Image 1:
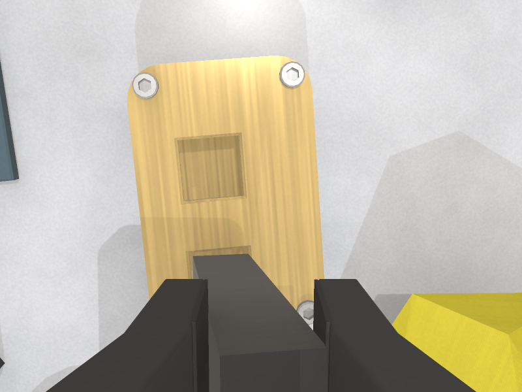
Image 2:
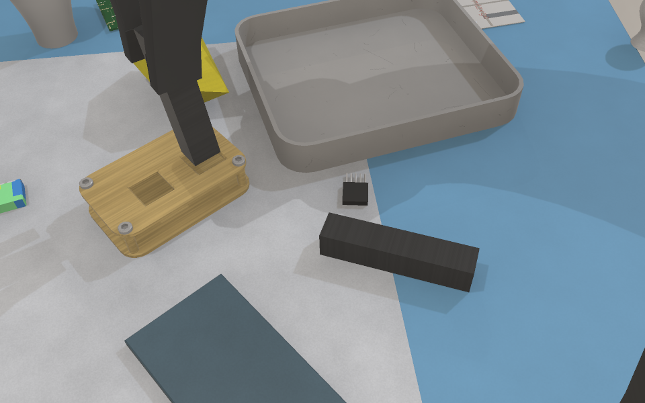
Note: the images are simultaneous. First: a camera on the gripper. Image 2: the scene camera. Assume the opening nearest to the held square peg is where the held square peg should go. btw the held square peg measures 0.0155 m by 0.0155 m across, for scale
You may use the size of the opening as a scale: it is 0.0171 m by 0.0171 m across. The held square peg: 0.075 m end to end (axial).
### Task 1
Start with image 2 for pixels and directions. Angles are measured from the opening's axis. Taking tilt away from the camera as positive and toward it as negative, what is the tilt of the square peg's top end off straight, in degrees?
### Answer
+4°

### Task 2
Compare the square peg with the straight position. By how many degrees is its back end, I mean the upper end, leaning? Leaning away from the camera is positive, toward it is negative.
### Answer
+4°

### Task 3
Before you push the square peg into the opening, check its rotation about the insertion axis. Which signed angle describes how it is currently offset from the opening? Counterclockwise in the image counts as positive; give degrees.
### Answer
-4°

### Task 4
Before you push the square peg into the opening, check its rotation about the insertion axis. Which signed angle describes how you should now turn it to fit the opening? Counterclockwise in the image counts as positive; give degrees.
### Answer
+4°

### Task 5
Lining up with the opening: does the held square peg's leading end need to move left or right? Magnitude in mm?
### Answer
right, 0.6 mm

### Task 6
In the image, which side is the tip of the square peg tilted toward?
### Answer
Right

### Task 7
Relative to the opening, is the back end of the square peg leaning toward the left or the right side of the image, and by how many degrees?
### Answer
Toward the left side, 6 degrees
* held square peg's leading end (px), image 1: (221, 282)
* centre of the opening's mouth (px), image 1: (221, 279)
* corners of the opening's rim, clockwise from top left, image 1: (188, 253), (248, 248), (253, 305), (194, 311)
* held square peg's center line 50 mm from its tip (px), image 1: (248, 344)
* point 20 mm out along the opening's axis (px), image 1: (221, 303)
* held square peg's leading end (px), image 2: (201, 151)
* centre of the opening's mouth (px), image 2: (203, 157)
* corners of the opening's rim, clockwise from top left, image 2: (181, 156), (207, 141), (225, 158), (199, 173)
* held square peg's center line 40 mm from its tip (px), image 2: (178, 91)
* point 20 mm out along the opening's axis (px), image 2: (197, 129)
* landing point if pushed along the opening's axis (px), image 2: (202, 158)
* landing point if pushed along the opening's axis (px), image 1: (221, 277)

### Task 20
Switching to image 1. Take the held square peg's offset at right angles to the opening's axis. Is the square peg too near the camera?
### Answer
Yes
